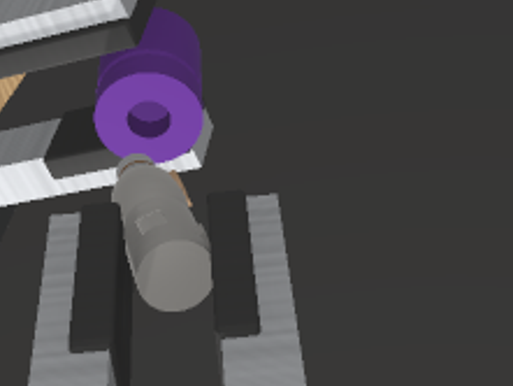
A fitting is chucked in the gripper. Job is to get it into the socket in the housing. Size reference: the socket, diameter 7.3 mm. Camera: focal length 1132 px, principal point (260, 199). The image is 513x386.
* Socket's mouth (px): (149, 119)
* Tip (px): (135, 171)
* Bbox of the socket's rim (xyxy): [126, 101, 171, 138]
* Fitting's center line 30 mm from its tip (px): (169, 257)
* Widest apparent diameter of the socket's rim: 44 px
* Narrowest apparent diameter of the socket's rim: 37 px
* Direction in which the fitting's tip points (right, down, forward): [-0.25, -0.41, 0.88]

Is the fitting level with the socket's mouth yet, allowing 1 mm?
No
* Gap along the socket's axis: 12 mm
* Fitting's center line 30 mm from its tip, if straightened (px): (130, 299)
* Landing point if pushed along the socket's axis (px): (137, 130)

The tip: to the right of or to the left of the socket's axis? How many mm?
Left, 2 mm

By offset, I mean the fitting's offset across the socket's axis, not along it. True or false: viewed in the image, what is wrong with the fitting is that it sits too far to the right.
False

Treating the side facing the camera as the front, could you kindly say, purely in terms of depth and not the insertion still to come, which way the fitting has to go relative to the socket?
Toward the front

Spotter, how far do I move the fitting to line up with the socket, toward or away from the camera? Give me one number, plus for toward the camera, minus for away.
+2 mm

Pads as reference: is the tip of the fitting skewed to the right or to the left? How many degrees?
Left, 11°

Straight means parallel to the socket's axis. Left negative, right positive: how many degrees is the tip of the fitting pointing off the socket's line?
-10°

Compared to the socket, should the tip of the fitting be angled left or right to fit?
Right.

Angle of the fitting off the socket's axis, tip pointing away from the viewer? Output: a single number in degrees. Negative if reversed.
13

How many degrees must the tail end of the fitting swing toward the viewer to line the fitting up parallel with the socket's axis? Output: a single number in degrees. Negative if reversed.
-13
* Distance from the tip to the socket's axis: 3 mm
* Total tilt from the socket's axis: 16°
